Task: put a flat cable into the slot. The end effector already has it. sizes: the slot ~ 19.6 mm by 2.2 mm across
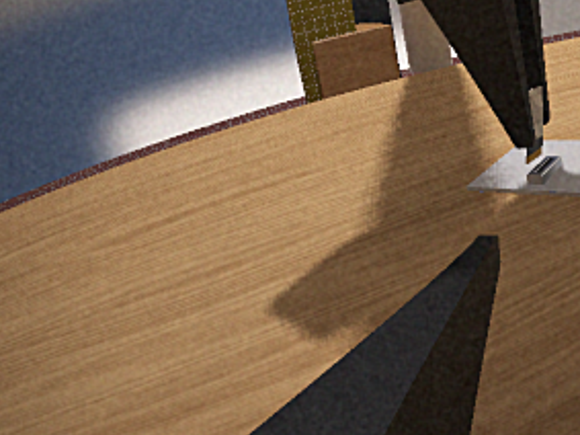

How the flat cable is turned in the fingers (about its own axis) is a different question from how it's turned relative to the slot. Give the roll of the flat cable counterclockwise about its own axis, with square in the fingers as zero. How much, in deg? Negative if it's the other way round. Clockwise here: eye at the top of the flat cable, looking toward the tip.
-5.9
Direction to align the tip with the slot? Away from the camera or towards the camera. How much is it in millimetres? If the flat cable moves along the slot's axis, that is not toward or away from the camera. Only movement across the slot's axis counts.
Hard to tell from this view: probably between 6 mm towards and 6 mm away. I'd look again from closer, or from another side.
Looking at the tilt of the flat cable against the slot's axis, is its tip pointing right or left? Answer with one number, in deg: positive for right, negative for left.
-9.2
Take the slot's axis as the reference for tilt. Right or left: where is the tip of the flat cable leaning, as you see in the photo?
left
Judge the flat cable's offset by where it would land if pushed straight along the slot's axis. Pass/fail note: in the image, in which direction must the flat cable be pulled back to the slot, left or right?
Right
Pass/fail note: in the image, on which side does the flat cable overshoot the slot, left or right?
Left
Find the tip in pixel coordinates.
[534, 159]
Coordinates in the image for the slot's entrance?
[544, 164]
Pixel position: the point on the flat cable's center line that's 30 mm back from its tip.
[536, 100]
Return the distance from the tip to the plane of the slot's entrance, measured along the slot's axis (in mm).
3 mm
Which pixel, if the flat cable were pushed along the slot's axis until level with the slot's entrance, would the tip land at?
[535, 164]
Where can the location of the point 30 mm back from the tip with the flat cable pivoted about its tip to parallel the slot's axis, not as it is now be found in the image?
[526, 101]
